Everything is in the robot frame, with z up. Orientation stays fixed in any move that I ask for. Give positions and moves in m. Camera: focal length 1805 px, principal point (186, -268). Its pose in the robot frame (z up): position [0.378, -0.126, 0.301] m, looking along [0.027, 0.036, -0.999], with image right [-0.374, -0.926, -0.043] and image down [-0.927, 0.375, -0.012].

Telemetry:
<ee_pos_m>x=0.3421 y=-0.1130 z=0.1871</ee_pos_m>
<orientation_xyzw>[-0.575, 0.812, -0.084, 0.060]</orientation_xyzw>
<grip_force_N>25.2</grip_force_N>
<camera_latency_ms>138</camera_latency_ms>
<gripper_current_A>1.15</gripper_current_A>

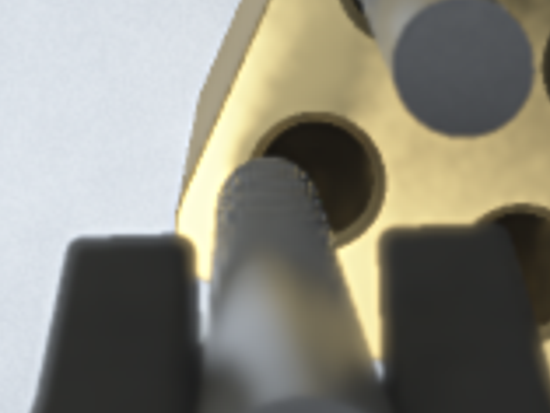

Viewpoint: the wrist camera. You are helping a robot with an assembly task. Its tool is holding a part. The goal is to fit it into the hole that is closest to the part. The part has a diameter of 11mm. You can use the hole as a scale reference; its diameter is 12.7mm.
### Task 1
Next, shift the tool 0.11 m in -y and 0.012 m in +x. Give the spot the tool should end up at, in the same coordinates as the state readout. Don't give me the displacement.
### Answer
x=0.3541 y=-0.2230 z=0.1871
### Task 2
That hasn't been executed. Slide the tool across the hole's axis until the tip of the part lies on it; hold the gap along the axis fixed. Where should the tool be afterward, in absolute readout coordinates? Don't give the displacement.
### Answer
x=0.3412 y=-0.1183 z=0.1871
